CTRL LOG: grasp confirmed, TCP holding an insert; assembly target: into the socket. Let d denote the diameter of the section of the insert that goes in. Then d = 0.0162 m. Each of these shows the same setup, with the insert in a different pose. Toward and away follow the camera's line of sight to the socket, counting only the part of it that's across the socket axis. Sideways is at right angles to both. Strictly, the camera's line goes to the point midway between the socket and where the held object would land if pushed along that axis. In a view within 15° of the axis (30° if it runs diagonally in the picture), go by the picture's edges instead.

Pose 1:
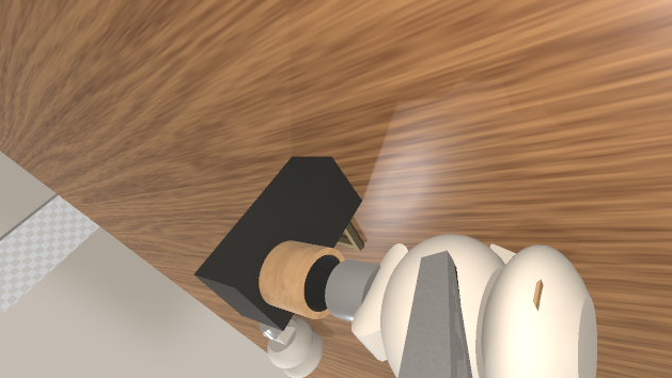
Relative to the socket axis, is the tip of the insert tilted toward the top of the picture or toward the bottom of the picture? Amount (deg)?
0°
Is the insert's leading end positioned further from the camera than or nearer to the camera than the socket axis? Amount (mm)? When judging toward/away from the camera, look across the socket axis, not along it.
0.0 mm
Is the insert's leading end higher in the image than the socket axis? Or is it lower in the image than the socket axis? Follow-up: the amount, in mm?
0.0 mm
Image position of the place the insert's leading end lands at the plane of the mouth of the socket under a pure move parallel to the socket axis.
[324, 282]

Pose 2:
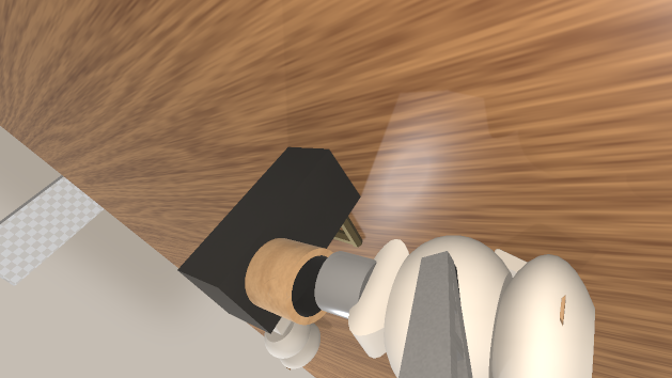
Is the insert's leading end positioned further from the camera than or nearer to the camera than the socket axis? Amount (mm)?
Further, 1.2 mm
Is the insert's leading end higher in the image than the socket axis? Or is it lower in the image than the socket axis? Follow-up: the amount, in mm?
Higher, 2.8 mm
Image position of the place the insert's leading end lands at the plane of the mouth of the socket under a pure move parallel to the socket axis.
[321, 276]

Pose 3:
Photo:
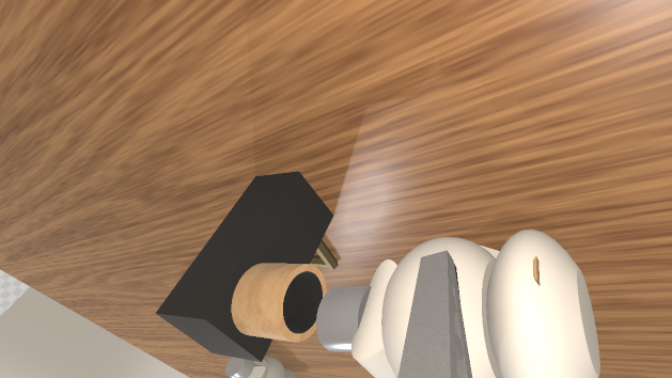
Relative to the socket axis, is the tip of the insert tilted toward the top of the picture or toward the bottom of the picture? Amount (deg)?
Down, 4°
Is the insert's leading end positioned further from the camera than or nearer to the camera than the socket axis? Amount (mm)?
Further, 3.3 mm
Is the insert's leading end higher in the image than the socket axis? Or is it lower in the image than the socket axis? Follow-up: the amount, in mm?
Lower, 3.5 mm
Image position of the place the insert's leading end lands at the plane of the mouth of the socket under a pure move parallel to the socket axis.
[309, 315]

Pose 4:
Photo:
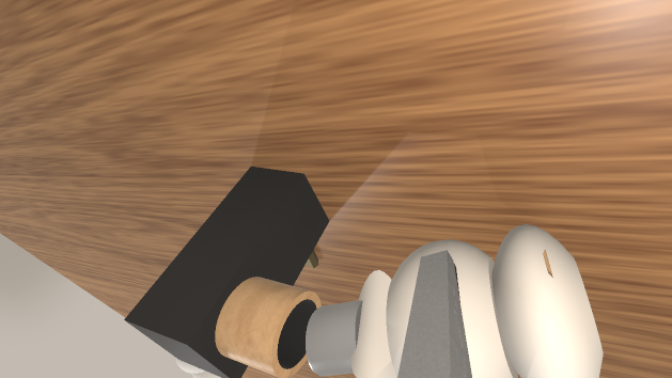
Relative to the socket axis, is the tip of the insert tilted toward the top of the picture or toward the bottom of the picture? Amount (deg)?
Down, 19°
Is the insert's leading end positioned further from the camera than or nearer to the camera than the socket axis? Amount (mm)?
Further, 3.3 mm
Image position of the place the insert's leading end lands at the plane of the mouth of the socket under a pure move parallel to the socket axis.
[304, 334]

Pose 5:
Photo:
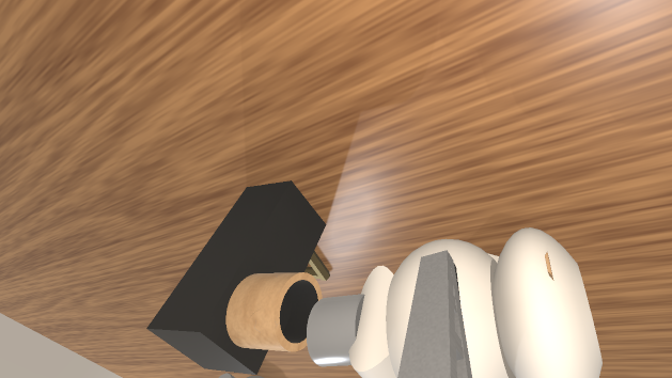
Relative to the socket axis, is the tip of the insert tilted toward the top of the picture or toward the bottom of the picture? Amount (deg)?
Down, 6°
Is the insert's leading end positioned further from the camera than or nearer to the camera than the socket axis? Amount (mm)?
Nearer, 2.7 mm
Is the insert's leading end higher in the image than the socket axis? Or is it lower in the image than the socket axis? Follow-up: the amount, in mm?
Lower, 4.8 mm
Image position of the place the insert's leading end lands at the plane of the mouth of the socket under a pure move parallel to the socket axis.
[291, 329]

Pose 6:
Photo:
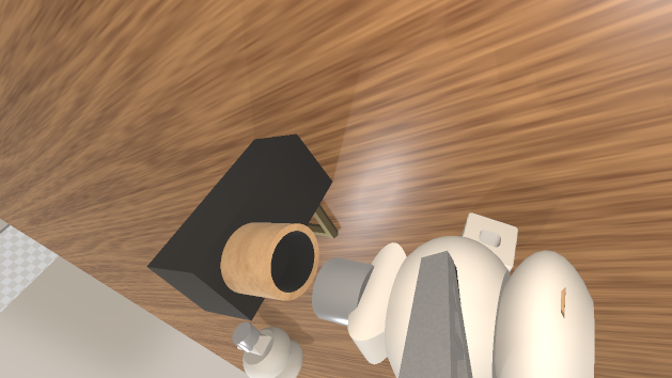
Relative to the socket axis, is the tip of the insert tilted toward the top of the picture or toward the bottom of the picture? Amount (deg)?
Up, 5°
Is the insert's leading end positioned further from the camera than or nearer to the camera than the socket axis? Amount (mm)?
Further, 6.8 mm
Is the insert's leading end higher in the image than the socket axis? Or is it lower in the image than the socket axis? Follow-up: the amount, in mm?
Lower, 5.7 mm
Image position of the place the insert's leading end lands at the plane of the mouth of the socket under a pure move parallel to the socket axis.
[306, 283]

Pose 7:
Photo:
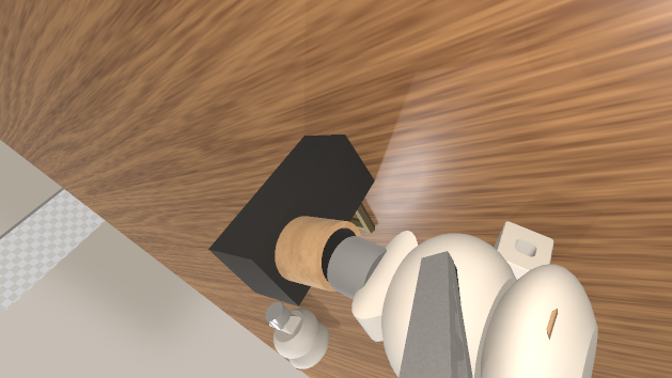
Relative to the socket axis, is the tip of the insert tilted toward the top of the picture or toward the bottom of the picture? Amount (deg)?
Up, 10°
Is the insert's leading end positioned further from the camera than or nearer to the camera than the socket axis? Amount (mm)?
Nearer, 0.8 mm
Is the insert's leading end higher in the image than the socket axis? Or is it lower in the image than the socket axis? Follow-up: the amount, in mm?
Lower, 1.5 mm
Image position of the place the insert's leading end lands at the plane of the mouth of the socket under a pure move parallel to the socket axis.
[338, 260]

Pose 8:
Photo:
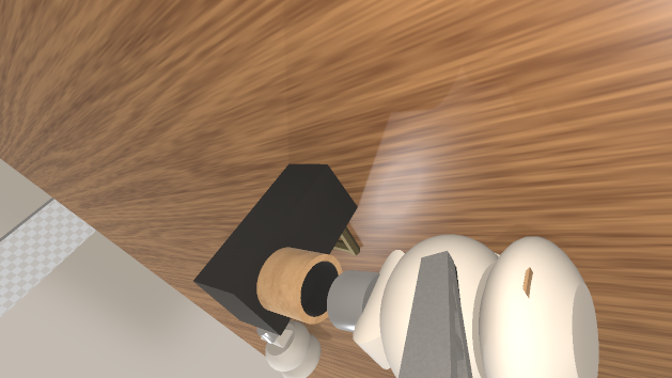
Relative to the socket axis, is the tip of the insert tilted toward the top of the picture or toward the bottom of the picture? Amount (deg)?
Down, 4°
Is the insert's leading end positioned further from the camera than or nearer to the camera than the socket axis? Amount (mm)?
Nearer, 1.2 mm
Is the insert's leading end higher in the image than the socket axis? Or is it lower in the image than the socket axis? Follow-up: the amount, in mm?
Lower, 1.1 mm
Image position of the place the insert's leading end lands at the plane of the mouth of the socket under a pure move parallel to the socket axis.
[317, 291]
